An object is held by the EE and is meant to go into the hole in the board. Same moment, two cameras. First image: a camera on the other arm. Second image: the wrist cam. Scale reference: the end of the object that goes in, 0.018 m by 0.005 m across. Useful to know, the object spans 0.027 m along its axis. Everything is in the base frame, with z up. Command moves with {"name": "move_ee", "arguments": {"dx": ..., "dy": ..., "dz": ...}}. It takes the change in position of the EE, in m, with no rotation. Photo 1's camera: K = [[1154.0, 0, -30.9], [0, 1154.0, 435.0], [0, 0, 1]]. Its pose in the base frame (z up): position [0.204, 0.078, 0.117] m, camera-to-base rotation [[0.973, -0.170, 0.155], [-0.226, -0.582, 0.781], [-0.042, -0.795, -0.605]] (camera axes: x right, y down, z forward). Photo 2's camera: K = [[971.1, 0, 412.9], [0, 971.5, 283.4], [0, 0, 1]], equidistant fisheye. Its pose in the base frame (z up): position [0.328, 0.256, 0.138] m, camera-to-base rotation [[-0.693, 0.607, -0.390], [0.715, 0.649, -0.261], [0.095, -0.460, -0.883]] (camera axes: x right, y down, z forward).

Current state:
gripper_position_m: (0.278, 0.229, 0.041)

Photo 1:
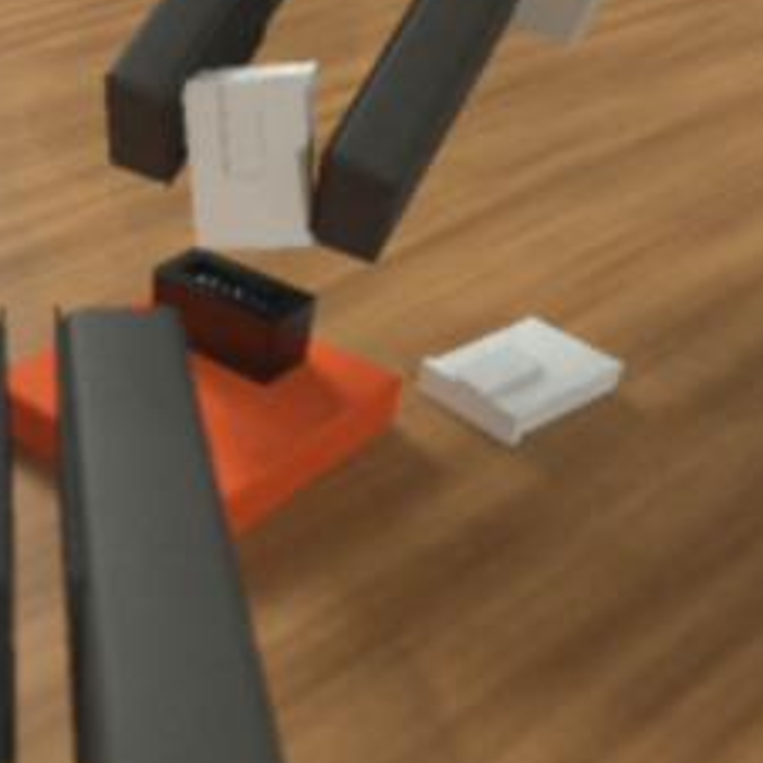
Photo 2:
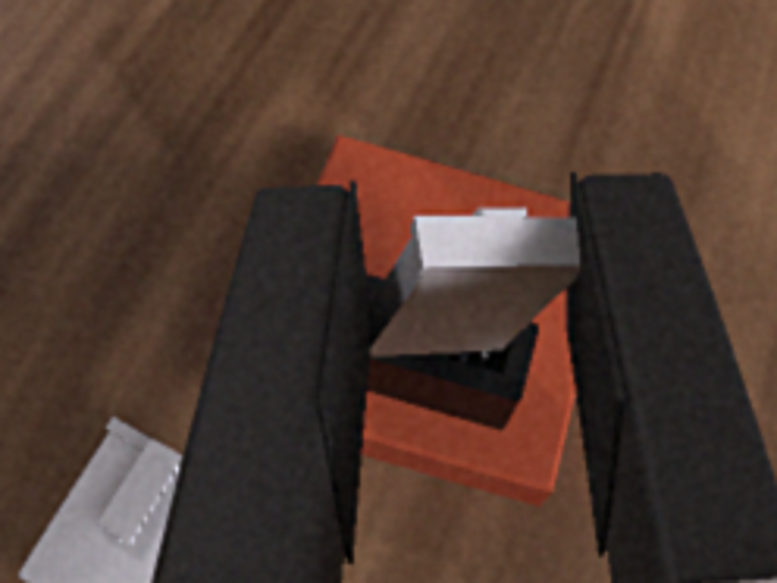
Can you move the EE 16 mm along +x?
{"name": "move_ee", "arguments": {"dx": 0.016, "dy": 0.000, "dz": 0.000}}

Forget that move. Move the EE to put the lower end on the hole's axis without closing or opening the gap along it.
{"name": "move_ee", "arguments": {"dx": -0.003, "dy": 0.000, "dz": 0.000}}
